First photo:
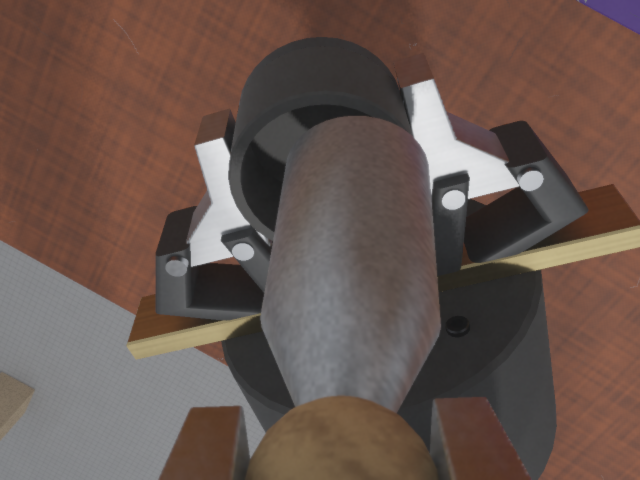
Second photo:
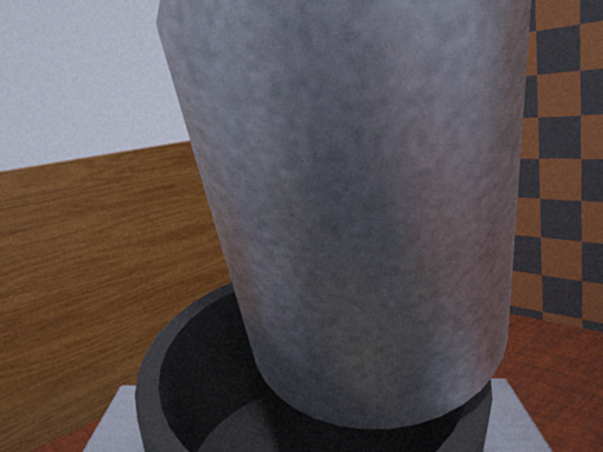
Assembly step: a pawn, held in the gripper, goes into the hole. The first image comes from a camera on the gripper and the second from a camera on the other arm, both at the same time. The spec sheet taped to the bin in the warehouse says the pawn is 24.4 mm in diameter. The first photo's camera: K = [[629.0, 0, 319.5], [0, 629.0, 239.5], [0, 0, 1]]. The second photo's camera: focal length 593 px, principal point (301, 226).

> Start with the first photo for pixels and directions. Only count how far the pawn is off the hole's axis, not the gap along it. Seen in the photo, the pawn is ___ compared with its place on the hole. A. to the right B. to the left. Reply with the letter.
A

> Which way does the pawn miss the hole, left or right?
right

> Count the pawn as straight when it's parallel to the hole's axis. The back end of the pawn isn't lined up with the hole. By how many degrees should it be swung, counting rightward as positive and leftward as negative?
+6°

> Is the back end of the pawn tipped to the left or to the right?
left

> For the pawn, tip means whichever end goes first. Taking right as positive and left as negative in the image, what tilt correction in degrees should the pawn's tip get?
-6°

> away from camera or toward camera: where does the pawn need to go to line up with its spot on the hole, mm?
away from camera, 2.9 mm

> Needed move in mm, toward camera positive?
-2.9 mm

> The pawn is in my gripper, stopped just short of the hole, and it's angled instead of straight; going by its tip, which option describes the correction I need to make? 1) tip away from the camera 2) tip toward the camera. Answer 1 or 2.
1

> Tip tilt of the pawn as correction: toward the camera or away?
As correction, the tip should be tilted 8° away from the camera.

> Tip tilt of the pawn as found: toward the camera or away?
As found, the tip is tilted 8° toward the camera.
